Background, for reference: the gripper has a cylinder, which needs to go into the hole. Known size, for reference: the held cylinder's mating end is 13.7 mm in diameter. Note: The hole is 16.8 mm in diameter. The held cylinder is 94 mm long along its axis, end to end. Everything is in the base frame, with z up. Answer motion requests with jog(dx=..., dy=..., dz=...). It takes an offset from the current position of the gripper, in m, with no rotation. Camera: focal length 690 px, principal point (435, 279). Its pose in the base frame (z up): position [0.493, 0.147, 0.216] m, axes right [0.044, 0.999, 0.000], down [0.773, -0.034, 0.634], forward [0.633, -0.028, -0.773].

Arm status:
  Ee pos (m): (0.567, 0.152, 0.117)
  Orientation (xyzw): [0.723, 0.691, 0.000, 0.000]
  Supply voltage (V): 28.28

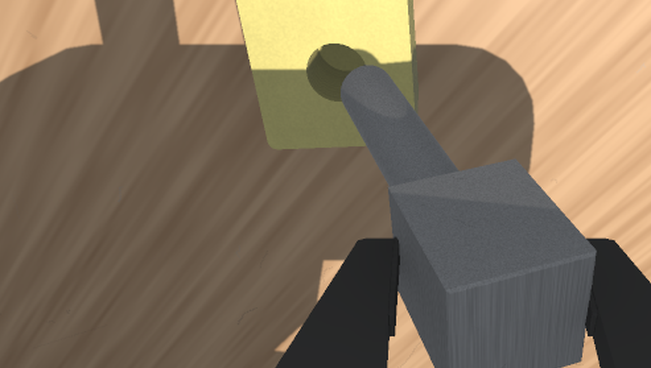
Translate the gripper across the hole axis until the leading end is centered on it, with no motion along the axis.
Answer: jog(dx=0.002, dy=-0.010, dz=0.000)

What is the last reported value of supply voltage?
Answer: 28.28 V
